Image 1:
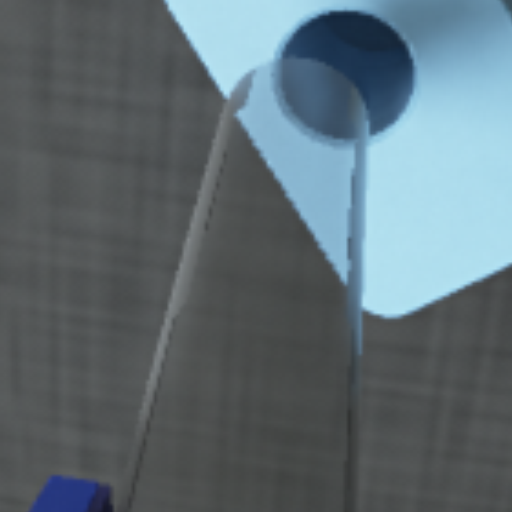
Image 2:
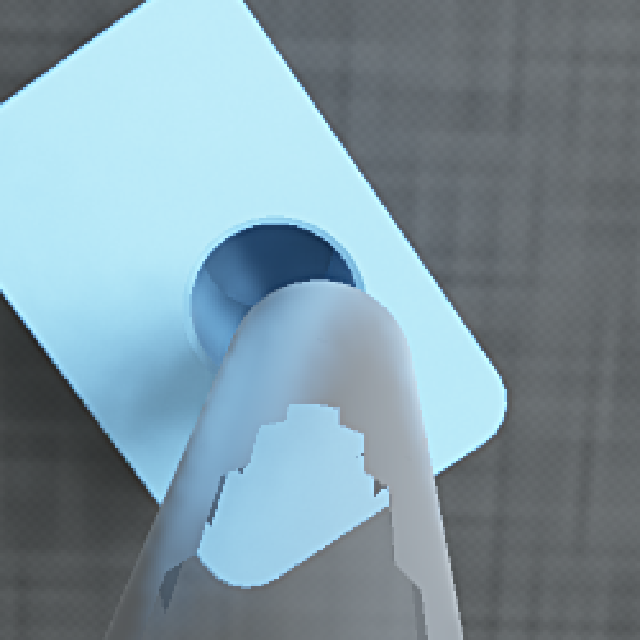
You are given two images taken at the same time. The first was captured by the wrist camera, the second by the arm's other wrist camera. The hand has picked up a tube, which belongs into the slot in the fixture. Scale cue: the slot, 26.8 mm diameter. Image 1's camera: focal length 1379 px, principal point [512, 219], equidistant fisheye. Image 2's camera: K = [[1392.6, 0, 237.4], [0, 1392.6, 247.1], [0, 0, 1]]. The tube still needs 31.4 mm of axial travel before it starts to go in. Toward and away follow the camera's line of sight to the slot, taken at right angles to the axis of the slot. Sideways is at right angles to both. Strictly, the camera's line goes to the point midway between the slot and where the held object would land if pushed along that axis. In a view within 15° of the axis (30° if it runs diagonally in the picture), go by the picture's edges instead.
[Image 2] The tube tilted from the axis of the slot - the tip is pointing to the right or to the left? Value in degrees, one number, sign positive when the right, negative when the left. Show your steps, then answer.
Tip at [319, 371]
50 mm back along its center line: [306, 483]
If it were straight, that would be at [348, 501]
The difference has a component of 41.4 px to the left
At about 9.91 px/mm, that's 41.4 / 9.91 = 4.2 mm
Its tail end leans asin(4.2 / 50) = 5° that way, so its tip points to the right
So: 5
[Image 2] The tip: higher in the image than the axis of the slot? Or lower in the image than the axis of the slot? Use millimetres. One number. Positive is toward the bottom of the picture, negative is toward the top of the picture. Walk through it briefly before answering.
Tip at [319, 371], slot at [274, 307]
Gap along the axis ≈ 31.4 mm
Pushed straight in, it lands at [308, 318]
Its miss has a component of 10.8 px toward the bottom of the picture
Scale that way ≈ 6.16 px/mm
Offset = 10.8 / 6.16 = 1.8 mm
So: 1.8
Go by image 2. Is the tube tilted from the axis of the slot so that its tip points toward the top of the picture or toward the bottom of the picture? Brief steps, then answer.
Tip at [319, 371]
50 mm back along its center line: [306, 483]
If it were straight, that would be at [348, 501]
The difference has a component of 17.4 px toward the top of the picture
At about 9.45 px/mm, that's 17.4 / 9.45 = 1.8 mm
Its tail end leans asin(1.8 / 50) = 2° that way, so its tip points toward the bottom of the picture
So: Down
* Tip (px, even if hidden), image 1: [295, 124]
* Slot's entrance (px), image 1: [345, 78]
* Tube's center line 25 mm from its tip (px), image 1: [285, 187]
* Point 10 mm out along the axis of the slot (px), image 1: [339, 95]
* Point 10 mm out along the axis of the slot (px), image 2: [276, 322]
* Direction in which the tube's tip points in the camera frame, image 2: [0.08, -0.14, 0.99]
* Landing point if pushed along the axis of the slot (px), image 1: [319, 66]
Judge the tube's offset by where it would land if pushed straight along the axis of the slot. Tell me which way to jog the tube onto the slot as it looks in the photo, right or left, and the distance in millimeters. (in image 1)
Right, 5.6 millimeters
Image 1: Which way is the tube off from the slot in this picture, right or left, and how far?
Left, 5.6 mm
